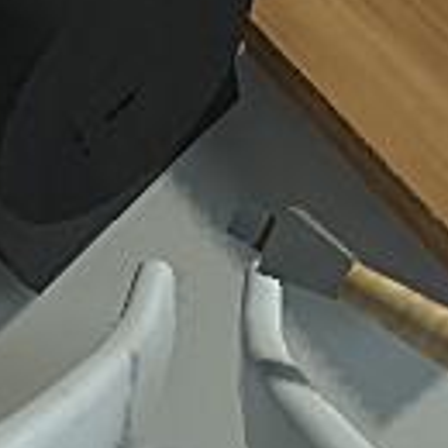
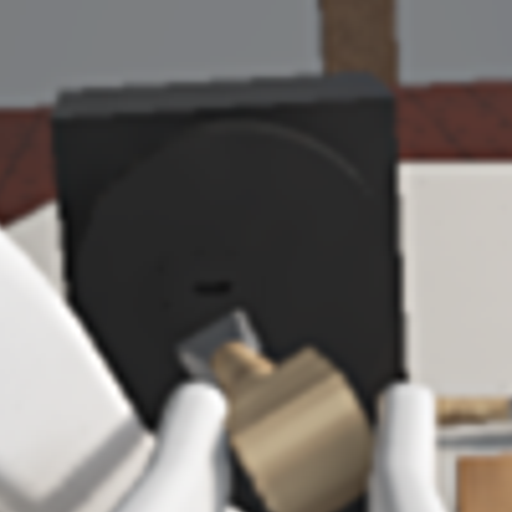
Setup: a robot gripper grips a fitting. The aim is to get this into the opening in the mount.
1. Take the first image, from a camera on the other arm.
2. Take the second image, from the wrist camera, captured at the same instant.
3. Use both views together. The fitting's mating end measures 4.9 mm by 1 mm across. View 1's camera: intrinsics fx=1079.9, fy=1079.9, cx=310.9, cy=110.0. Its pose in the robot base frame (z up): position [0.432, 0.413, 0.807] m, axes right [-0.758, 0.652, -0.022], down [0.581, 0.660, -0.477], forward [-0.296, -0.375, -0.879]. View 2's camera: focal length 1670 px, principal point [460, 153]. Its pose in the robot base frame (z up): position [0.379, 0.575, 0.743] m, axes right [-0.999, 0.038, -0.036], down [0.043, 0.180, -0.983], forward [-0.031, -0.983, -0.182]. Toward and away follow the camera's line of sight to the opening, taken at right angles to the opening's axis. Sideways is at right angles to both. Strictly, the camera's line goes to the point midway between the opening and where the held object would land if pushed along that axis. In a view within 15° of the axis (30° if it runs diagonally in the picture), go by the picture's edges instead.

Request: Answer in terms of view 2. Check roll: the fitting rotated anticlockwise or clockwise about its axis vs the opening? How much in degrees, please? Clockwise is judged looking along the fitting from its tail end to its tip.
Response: Hard to tell from this view: probably between 3° clockwise and 33° anticlockwise. I'd look again from closer, or from another side.

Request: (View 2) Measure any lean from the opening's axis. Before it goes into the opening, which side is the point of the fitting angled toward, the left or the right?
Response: It's angled toward the left.

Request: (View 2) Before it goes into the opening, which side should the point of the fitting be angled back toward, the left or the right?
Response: It should be angled back toward the right.

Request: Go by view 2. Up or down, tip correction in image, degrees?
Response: Up 5°

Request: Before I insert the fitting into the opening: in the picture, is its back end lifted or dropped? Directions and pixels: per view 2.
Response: Lifted

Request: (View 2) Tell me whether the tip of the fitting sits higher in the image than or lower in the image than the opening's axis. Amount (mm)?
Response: Lower, 0.6 mm

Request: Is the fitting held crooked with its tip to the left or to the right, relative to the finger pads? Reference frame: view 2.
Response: Left

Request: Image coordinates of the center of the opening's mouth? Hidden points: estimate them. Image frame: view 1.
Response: [121, 106]

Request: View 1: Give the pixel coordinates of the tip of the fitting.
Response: [235, 215]

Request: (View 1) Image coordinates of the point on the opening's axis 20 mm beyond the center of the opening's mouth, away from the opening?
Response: [231, 196]

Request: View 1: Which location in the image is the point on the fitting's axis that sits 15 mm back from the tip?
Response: [335, 272]

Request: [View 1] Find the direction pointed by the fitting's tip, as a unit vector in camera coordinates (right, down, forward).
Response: [-0.83, -0.43, 0.35]

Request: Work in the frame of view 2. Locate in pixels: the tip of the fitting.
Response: [208, 336]

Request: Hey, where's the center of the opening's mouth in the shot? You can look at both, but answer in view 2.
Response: [212, 288]

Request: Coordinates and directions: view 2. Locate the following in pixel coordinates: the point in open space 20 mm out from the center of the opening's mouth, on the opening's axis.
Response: [218, 327]

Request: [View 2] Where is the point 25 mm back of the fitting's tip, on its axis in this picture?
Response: [243, 375]

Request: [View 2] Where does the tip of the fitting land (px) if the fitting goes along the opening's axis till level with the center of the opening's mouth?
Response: [203, 293]

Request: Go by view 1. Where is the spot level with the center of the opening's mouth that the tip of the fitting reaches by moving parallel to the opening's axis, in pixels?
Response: [114, 115]

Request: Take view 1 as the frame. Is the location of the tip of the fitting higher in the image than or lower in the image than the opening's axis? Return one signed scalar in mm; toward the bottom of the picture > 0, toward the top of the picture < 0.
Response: +1.5

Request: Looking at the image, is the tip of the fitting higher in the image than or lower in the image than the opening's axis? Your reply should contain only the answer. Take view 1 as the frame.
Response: Lower
